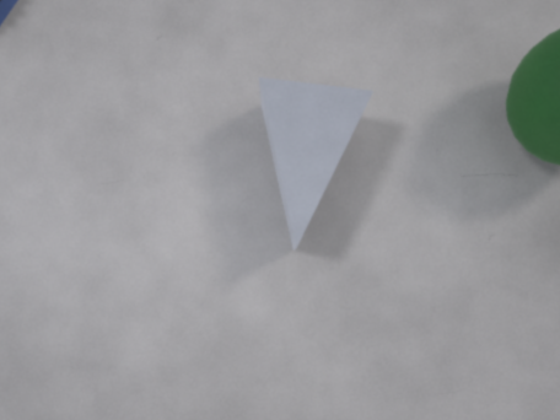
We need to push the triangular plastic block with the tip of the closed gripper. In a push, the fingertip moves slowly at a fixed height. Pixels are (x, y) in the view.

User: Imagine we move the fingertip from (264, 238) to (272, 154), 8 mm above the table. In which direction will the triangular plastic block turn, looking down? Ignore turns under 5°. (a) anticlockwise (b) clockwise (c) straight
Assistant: c
